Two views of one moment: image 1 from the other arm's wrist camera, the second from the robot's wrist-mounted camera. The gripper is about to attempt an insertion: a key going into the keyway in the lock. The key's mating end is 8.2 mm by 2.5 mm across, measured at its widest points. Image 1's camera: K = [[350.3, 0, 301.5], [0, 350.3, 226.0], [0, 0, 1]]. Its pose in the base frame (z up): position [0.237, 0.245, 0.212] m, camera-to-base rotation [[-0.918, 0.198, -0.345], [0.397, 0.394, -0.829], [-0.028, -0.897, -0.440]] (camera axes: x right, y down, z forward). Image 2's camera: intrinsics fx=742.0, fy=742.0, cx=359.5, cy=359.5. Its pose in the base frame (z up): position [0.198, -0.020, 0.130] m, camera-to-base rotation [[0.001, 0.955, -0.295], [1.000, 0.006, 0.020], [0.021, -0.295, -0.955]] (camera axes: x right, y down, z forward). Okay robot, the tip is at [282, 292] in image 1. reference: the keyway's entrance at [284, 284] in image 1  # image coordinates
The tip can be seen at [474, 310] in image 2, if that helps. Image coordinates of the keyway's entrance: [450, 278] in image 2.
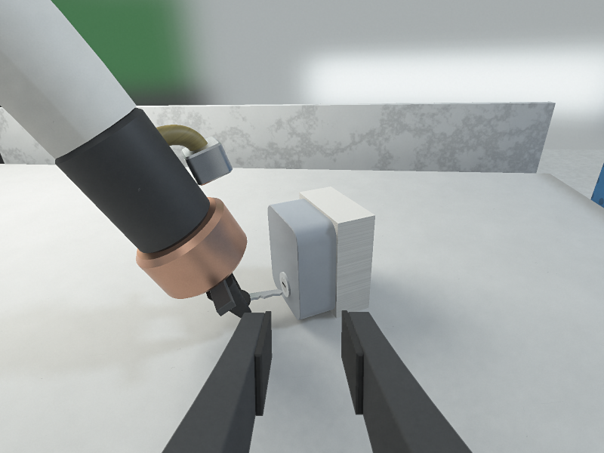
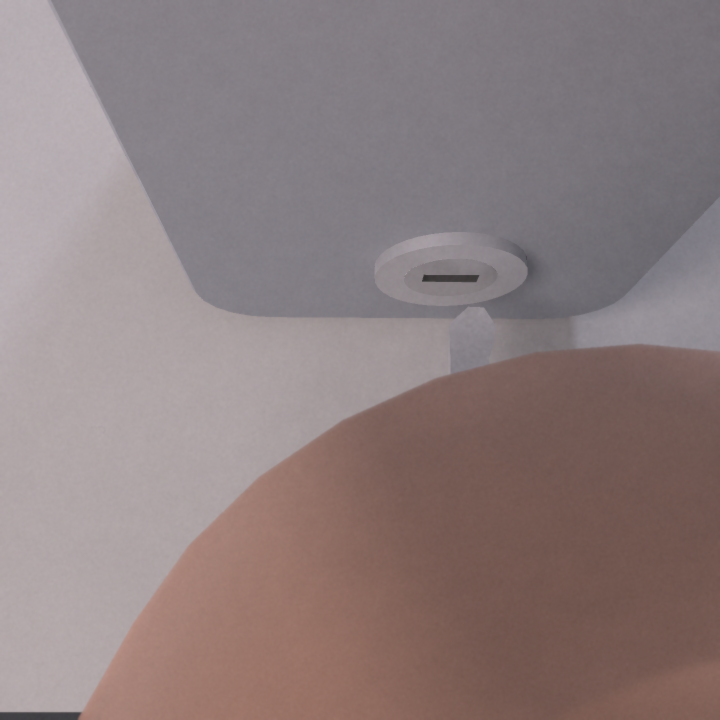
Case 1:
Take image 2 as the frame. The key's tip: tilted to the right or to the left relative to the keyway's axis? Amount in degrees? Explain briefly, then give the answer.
Tip at [474, 310]
10 mm back along its center line: [476, 369]
If it were straight, that would be at [477, 372]
The difference has a component of 1.7 px to the left
At about 6.66 px/mm, that's 1.7 / 6.66 = 0.3 mm
Its tail end leans asin(0.3 / 10) = 2° that way, so its tip points to the right
Final answer: 2° right

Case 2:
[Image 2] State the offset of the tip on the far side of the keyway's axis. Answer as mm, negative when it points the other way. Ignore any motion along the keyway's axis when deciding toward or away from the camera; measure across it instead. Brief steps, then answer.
Image 2: tip at [474, 310], keyway at [450, 278]
Image 1: tip at [282, 292], keyway at [284, 284]
Let g be the gap along the axis, d the offset away from image 2's camera, and s the offset to the right in image 2
s ≈ 3.5 mm
In image 2 it looks 5.2 mm out along the axis: 0.92 g + 0.39 d - 0.01 s = 5.2
In image 1 it looks 6.0 mm across the axis (down is positive): 0.89 d + 0.46 s = 6.0
Solving: g = 3.6 mm, d = 4.9 mm
Final answer: 4.9

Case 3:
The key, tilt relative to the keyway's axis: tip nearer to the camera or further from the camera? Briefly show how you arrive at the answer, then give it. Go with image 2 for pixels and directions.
If it were straight, the key would be seen about 69° from end-on
It's seen about 63° from end-on
Its tail end leans 69 - 63 = 6° nearer to the camera, so its tip points further from the camera
Final answer: further

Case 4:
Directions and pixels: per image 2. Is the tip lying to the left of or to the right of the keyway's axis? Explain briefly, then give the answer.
Tip at [474, 310], keyway at [450, 278]
Gap along the axis ≈ 3.6 mm
Pushed straight in, it lands at [473, 289]
Its miss has a component of 22.9 px to the right
Scale that way ≈ 6.51 px/mm
Offset = 22.9 / 6.51 = 3.5 mm
Final answer: right
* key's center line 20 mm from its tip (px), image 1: [260, 295]
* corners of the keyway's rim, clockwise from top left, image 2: [423, 274], [479, 274], [476, 282], [421, 281]
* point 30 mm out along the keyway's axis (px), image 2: [458, 475]
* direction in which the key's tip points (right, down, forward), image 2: [0.04, -0.92, 0.40]
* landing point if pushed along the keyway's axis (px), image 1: [285, 291]
